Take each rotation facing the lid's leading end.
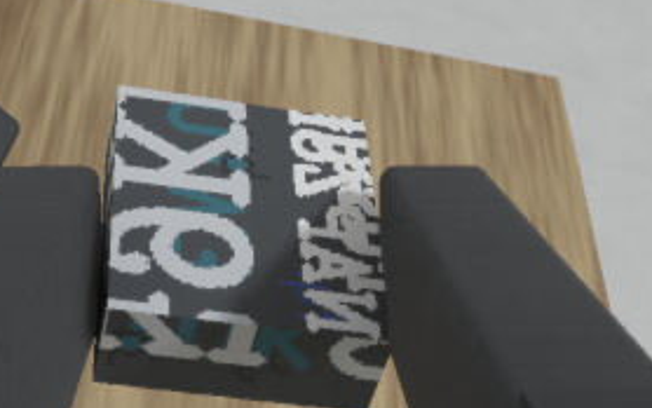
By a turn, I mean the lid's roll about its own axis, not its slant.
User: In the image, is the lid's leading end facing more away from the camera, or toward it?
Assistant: Away
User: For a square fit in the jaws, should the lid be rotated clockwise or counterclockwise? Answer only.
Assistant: Clockwise
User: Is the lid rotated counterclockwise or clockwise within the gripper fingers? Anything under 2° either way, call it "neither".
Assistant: Counterclockwise
